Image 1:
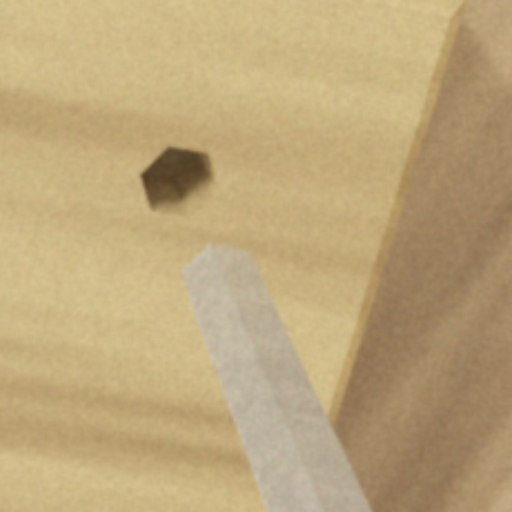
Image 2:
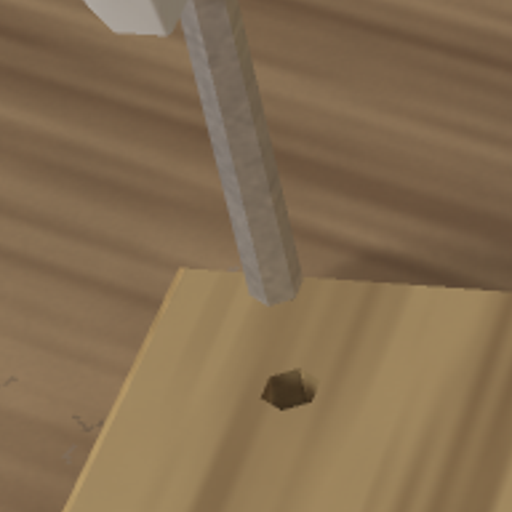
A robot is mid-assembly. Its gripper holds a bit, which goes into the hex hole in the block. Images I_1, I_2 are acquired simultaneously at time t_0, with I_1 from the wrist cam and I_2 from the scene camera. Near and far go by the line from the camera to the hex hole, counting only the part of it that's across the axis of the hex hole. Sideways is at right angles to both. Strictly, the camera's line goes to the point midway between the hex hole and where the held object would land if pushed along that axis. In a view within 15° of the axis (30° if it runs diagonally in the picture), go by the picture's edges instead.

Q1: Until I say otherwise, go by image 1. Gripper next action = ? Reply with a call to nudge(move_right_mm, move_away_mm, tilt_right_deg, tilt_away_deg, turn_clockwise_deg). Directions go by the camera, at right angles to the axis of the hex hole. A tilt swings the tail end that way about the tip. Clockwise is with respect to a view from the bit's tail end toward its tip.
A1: nudge(0.5, -0.5, 2, 2, 0)
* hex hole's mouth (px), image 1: (179, 182)
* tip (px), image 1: (219, 275)
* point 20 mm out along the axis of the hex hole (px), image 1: (253, 324)
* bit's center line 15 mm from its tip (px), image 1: (273, 405)
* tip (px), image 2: (276, 289)
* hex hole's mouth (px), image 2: (290, 389)
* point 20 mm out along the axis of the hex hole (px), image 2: (256, 227)
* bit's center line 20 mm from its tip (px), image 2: (237, 125)
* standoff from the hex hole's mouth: 12.6 mm
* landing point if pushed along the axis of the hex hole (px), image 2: (298, 390)
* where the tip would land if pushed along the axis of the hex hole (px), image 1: (176, 191)
